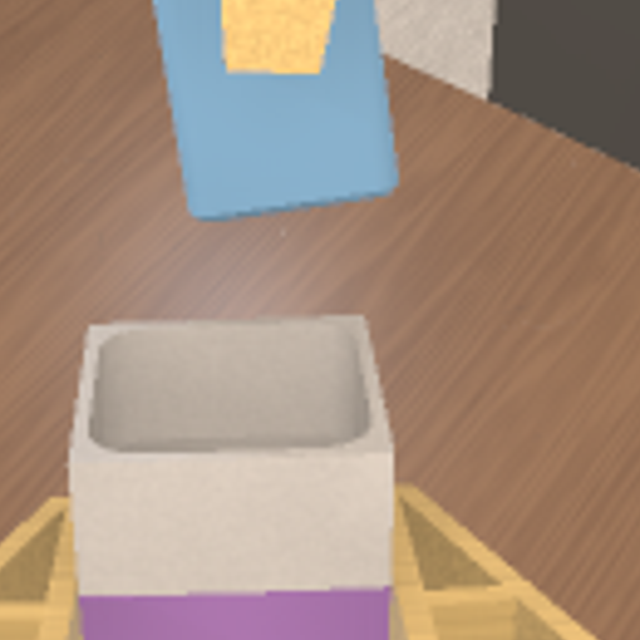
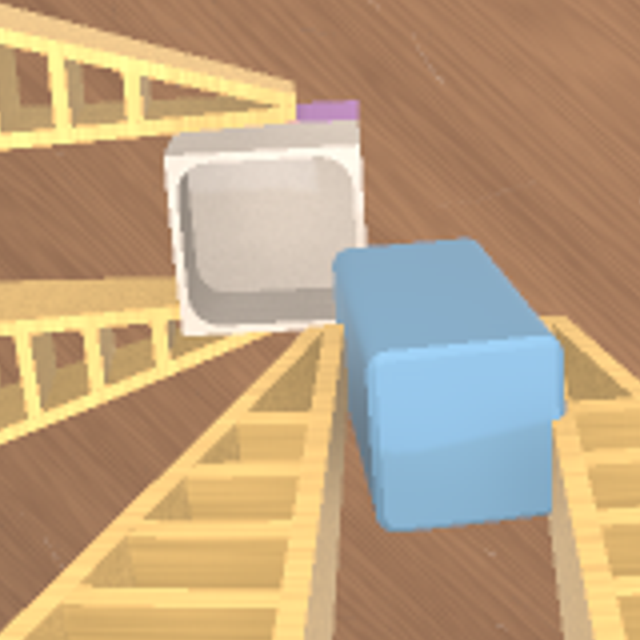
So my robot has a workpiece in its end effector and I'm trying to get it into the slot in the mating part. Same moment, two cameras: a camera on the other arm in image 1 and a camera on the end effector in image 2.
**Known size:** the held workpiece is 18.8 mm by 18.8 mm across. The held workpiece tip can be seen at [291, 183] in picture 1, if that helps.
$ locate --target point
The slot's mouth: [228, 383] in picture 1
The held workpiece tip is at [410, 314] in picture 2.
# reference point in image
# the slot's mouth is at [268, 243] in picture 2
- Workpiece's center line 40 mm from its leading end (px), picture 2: [466, 430]
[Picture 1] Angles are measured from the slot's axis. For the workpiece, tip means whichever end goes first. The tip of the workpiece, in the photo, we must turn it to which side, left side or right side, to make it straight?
left
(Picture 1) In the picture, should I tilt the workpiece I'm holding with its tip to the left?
Yes
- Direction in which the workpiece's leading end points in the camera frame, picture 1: [0.17, 0.95, 0.26]
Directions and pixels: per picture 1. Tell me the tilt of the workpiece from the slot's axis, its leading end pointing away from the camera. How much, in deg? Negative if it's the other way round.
-5
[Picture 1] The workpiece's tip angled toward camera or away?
toward
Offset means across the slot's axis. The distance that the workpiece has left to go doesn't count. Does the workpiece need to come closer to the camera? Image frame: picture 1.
Yes.
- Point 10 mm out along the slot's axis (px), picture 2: [265, 271]
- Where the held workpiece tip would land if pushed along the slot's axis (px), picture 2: [405, 280]
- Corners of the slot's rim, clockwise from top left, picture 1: [101, 329], [352, 320], [377, 445], [84, 455]
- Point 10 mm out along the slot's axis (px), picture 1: [225, 276]
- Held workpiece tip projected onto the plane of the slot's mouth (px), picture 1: [293, 294]
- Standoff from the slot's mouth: 11.3 mm
